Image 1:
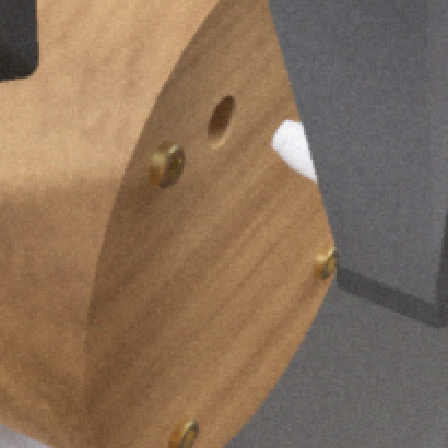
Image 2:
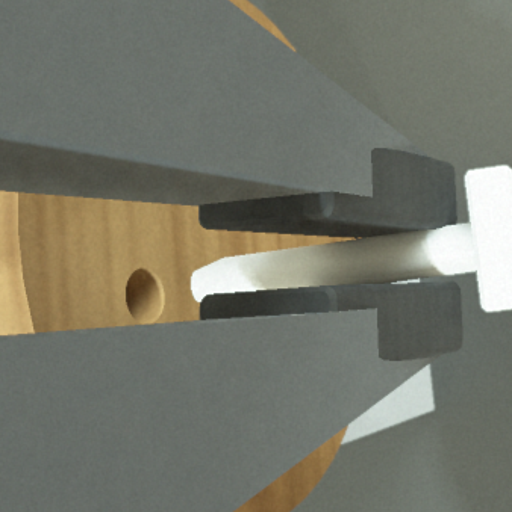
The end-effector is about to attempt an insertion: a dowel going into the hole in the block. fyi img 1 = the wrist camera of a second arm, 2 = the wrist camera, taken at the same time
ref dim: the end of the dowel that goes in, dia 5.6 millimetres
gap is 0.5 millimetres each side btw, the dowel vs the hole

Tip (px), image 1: (279, 133)
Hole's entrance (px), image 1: (221, 122)
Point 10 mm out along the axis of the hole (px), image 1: (293, 148)
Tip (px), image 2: (197, 286)
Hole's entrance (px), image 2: (145, 296)
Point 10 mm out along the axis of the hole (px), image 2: (219, 284)
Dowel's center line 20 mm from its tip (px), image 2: (371, 261)
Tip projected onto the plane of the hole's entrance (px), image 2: (137, 295)
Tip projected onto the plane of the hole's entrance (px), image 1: (221, 112)

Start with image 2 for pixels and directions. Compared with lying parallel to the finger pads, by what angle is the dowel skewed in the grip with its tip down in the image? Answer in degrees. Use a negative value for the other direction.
5

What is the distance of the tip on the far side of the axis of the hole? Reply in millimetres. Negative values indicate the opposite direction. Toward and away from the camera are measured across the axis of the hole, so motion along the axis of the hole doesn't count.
-1.4

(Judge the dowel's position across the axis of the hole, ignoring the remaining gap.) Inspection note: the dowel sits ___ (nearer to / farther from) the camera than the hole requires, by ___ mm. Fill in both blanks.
Nearer to, 1.4 mm

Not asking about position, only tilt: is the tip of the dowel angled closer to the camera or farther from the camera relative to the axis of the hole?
Closer

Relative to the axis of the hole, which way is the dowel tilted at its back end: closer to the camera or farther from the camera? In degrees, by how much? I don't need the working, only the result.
14 degrees farther

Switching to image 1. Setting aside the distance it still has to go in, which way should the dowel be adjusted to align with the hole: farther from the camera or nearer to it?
Farther

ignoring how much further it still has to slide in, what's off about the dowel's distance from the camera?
it's too close
